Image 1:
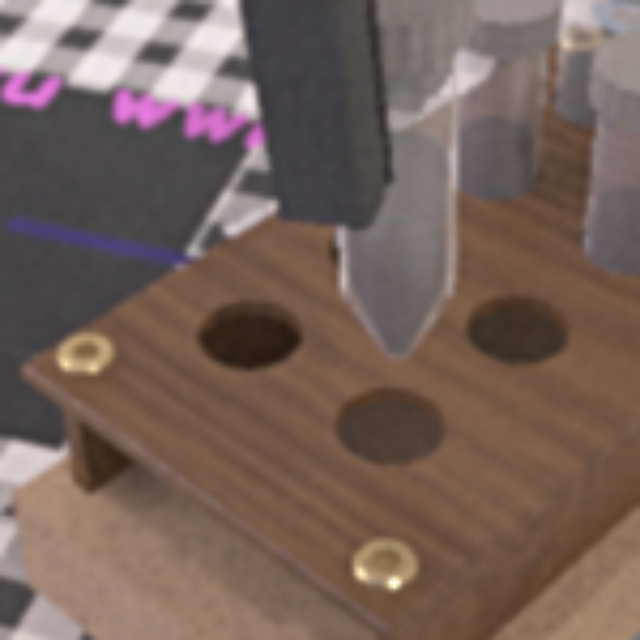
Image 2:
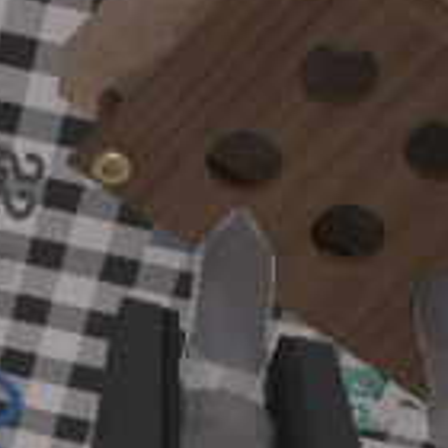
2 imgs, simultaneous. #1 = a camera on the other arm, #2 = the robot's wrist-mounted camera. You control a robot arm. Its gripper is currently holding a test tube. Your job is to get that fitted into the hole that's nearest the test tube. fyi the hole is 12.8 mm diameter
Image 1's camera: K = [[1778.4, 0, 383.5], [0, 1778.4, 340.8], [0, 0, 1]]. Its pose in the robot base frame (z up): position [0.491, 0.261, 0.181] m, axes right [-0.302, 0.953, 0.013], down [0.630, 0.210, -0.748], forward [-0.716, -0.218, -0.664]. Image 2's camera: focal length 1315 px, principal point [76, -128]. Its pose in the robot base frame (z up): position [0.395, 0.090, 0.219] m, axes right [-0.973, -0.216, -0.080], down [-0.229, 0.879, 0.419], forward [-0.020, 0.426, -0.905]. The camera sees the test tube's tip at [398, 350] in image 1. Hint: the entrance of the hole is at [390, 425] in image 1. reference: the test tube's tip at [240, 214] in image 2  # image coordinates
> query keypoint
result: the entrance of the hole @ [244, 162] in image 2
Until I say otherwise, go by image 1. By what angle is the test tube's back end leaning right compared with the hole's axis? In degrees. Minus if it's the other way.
-1
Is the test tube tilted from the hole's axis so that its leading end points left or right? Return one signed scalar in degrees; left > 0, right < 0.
-1
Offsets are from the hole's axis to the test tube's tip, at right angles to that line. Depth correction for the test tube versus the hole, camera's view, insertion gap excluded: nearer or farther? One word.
farther
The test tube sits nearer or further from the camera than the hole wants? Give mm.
Nearer, 1.1 mm.
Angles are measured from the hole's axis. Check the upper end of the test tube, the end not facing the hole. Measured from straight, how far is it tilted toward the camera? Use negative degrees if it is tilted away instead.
5°
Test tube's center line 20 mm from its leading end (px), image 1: [396, 215]
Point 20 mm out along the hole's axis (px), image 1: [393, 290]
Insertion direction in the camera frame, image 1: [-0.01, 0.75, 0.66]
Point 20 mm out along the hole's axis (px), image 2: [249, 244]
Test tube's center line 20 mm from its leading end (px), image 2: [231, 302]
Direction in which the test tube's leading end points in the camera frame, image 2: [0.18, -0.40, 0.90]
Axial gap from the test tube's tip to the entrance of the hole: 12.4 mm
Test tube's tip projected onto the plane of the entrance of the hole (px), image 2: [238, 165]
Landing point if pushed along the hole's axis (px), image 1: [396, 432]
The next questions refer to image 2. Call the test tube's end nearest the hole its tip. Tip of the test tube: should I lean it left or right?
Left.
